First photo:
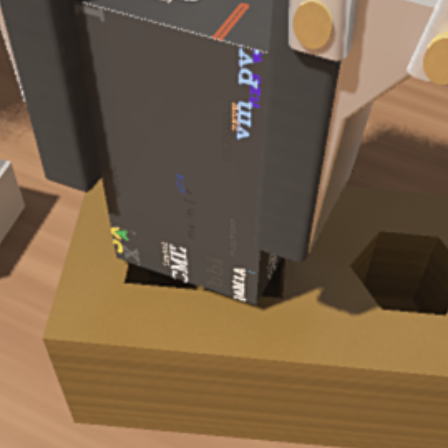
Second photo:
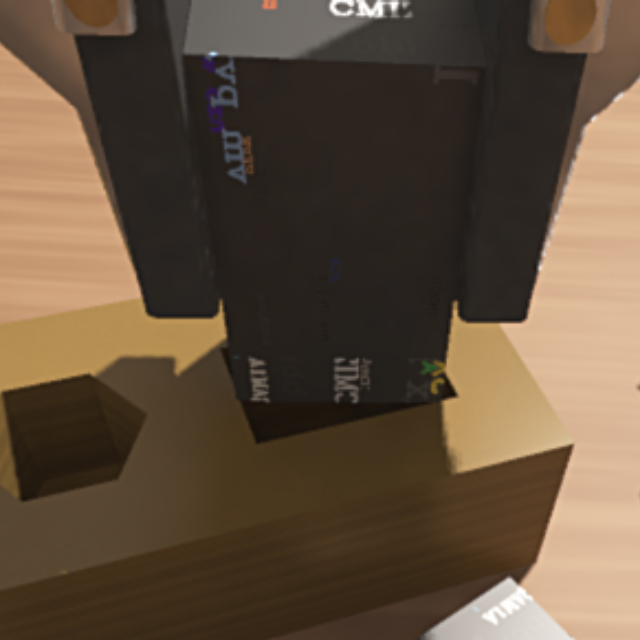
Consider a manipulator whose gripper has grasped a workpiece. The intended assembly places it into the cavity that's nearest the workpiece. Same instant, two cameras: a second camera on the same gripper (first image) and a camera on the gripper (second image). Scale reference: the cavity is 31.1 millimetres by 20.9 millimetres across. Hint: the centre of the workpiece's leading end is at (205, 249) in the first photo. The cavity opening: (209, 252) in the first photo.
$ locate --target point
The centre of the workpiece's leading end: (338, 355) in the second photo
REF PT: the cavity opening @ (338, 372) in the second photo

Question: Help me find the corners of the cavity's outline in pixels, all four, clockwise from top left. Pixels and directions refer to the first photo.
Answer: (140, 209), (287, 223), (282, 298), (123, 283)
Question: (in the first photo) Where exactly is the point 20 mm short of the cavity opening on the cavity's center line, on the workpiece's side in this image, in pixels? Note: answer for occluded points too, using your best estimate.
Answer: (208, 162)
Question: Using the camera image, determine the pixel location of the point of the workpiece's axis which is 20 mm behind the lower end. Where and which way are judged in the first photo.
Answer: (203, 154)
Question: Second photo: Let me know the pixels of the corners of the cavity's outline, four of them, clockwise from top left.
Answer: (219, 348), (409, 309), (459, 396), (256, 444)
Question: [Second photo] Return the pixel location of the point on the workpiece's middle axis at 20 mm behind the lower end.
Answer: (337, 229)
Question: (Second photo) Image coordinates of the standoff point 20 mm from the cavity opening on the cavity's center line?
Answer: (334, 248)
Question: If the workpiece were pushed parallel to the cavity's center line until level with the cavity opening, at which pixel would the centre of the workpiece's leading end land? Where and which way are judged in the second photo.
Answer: (339, 366)
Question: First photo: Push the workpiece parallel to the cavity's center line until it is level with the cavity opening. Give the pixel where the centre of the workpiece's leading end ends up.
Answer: (205, 256)
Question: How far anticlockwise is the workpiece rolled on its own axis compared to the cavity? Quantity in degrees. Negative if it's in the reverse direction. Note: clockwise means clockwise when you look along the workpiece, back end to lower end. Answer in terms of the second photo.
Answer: -17.9
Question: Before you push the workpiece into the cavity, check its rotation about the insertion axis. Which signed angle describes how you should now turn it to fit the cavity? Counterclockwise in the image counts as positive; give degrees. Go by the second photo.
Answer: +17.9°
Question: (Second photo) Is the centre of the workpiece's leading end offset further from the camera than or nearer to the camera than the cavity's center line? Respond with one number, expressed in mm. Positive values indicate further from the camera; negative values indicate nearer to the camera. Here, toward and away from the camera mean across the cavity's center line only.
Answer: 1
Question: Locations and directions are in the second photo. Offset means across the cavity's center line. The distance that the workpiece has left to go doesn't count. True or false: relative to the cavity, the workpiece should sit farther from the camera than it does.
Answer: False
